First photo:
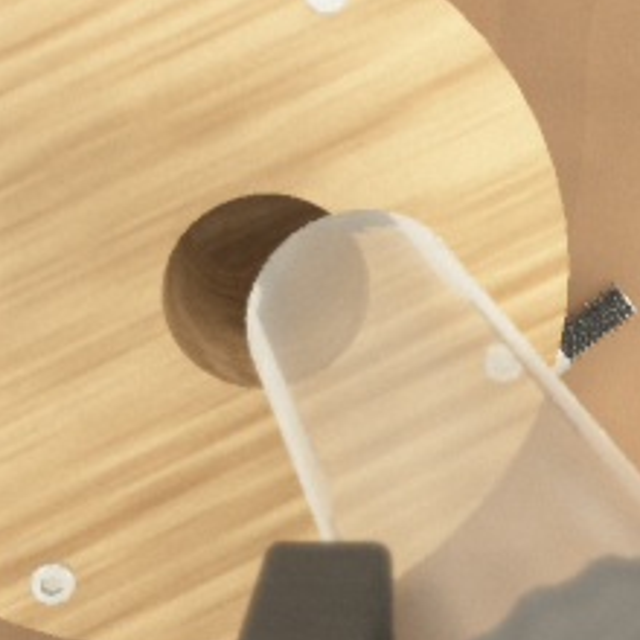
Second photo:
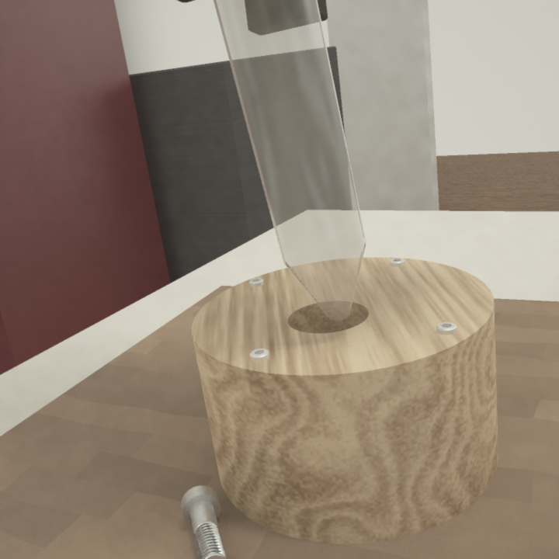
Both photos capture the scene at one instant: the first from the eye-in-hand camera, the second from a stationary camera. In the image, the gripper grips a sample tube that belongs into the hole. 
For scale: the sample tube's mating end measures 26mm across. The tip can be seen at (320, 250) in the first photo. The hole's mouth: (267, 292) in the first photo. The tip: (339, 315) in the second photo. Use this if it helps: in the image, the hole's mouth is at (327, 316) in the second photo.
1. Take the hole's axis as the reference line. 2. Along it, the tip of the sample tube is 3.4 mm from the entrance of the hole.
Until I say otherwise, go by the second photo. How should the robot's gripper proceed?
Swing the sample tube's rear end 6° right and 7° away from the camera, pivoting on its tip. Move the sample tube 3.8 mm left and 8.7 mm away from the camera. Then guide it straight in.
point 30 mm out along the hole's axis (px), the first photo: (270, 371)
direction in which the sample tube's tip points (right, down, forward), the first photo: [-0.34, -0.26, 0.91]
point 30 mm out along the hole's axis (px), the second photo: (317, 230)
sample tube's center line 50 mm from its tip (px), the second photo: (304, 167)
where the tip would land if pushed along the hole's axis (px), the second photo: (340, 325)
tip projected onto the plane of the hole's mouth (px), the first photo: (318, 243)
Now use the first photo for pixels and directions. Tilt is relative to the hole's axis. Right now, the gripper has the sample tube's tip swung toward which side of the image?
Left
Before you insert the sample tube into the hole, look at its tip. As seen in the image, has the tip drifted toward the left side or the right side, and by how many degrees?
The left side, 8 degrees
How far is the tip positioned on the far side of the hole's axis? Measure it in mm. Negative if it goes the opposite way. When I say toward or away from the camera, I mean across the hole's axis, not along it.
-6.0
